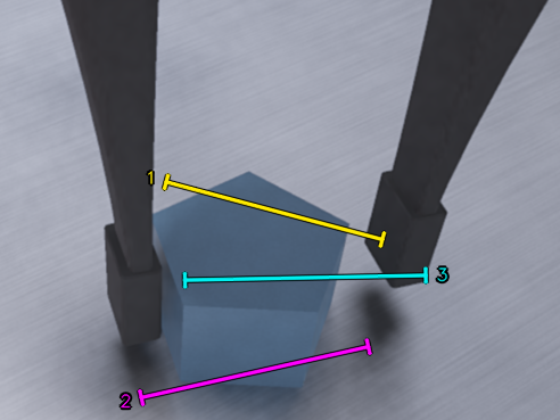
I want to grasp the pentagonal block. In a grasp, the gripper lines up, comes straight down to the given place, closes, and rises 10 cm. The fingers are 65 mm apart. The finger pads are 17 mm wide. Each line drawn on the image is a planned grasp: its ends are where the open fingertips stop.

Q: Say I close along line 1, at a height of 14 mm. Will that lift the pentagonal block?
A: No
